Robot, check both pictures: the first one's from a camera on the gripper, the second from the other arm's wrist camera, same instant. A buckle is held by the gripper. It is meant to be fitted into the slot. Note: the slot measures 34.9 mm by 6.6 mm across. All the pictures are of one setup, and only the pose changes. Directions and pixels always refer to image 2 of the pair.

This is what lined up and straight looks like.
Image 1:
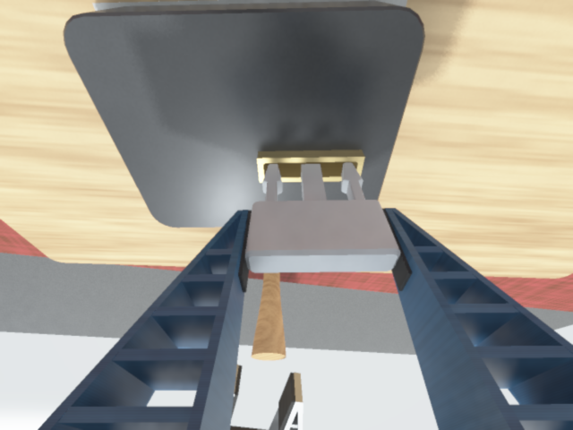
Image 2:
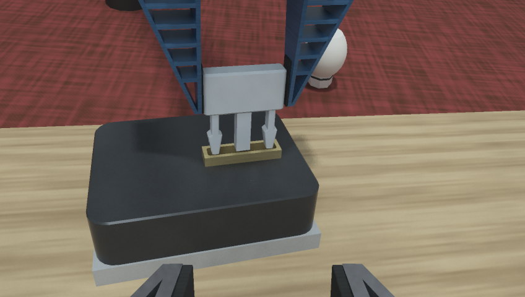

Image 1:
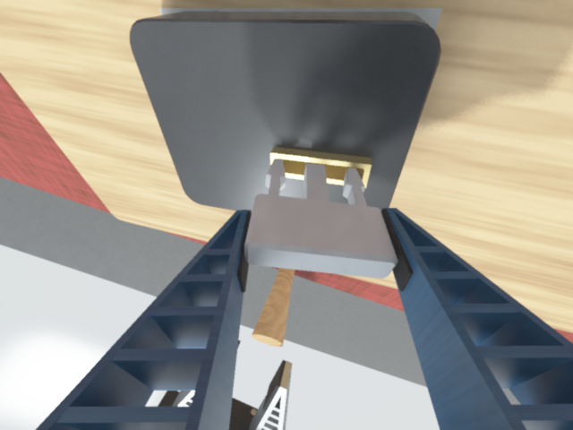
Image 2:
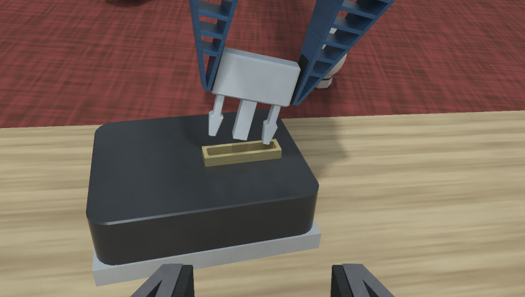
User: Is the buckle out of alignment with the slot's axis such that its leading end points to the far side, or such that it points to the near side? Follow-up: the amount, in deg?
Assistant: near side, 3°
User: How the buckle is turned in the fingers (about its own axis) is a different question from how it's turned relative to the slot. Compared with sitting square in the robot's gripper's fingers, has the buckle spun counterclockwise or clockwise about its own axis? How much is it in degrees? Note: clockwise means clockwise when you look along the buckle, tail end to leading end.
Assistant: clockwise, 8°
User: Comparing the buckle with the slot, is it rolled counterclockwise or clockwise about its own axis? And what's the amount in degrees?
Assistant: clockwise, 8°
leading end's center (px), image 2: (239, 137)
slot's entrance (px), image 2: (241, 148)
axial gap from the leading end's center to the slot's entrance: 4.8 mm

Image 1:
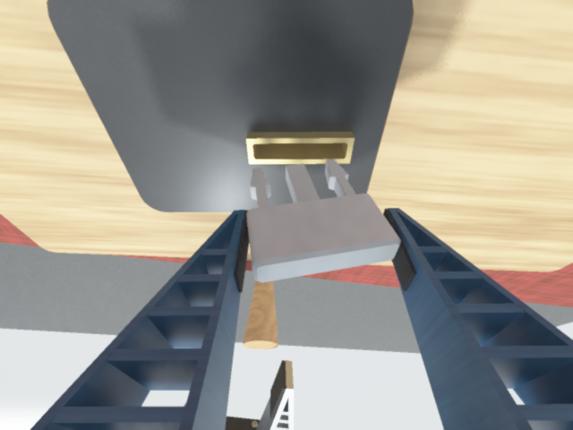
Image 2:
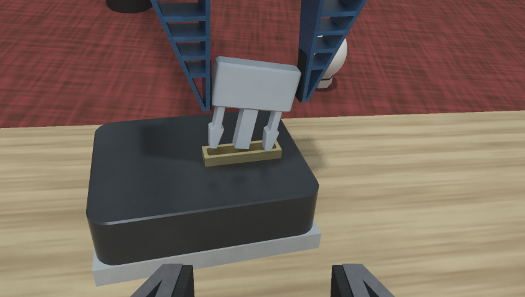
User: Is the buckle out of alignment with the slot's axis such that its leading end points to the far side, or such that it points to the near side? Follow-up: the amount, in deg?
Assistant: near side, 2°
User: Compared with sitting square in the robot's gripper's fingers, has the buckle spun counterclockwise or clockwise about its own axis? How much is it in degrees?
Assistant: 0°
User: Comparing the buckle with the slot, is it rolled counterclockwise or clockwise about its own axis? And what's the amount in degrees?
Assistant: counterclockwise, 1°
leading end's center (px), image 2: (240, 146)
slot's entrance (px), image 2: (241, 148)
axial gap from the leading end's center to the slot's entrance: 4.9 mm

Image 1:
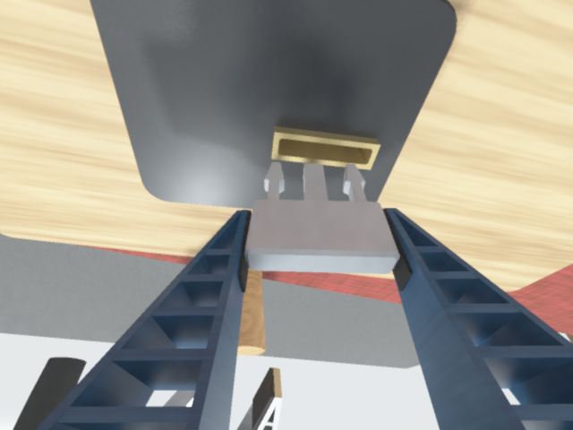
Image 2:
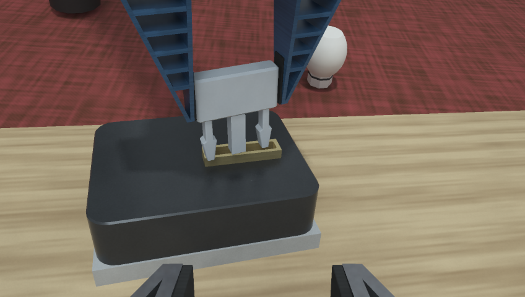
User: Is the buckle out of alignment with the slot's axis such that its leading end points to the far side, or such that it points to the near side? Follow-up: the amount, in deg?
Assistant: far side, 3°
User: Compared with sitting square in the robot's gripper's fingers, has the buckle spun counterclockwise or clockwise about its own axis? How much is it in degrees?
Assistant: clockwise, 1°
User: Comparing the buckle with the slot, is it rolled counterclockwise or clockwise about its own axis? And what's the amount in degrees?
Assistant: counterclockwise, 7°
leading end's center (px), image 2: (237, 150)
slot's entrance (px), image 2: (241, 148)
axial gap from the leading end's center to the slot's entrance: 3.3 mm
